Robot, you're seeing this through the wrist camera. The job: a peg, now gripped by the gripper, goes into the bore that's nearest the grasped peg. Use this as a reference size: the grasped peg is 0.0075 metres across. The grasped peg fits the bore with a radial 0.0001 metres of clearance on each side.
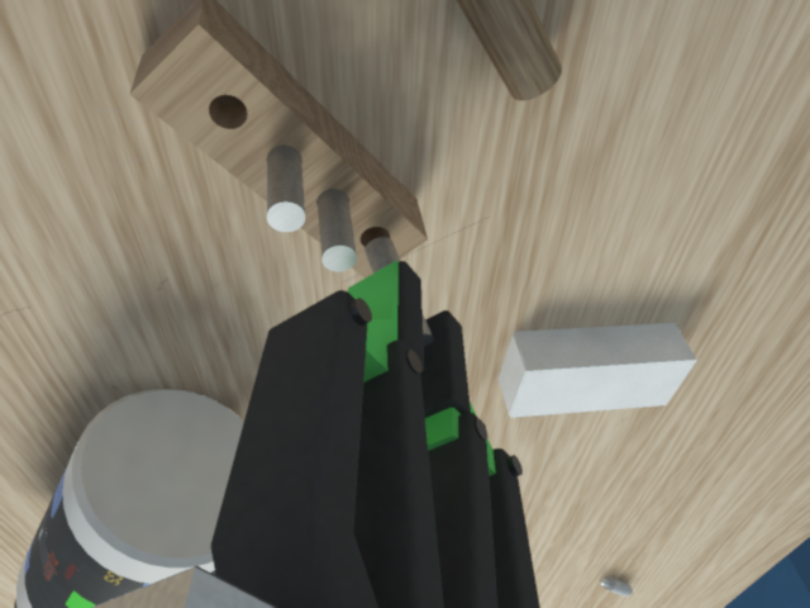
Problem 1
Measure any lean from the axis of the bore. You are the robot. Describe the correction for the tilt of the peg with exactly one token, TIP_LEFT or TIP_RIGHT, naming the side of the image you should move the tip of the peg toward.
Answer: TIP_RIGHT
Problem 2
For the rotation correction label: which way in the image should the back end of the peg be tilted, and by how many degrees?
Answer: Left, 8.7°
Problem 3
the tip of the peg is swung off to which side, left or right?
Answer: left
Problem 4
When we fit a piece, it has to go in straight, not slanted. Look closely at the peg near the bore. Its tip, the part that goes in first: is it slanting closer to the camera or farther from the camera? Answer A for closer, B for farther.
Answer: A
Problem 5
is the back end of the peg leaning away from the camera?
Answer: yes
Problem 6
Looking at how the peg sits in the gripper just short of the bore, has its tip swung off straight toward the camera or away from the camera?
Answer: Its tip has swung 7.5° toward the camera.
